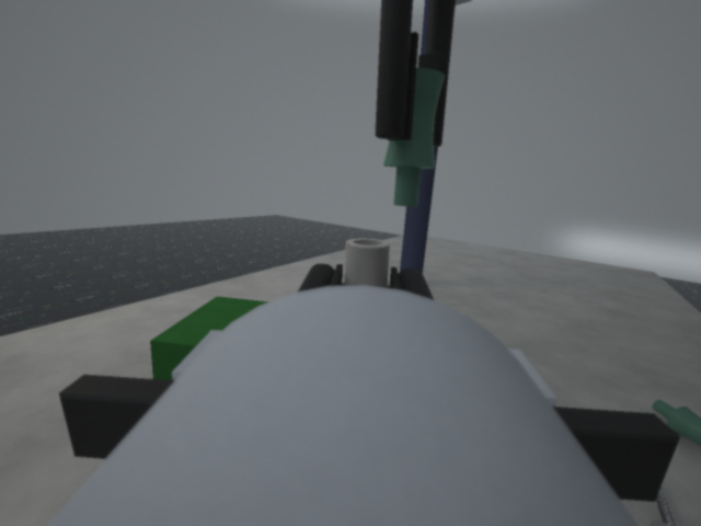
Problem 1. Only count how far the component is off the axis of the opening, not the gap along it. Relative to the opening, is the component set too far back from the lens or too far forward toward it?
Too far back from the lens, 19 mm.

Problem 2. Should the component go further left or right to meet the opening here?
left

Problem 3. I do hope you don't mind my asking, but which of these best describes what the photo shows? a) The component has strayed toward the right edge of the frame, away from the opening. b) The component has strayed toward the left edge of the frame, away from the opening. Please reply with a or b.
a
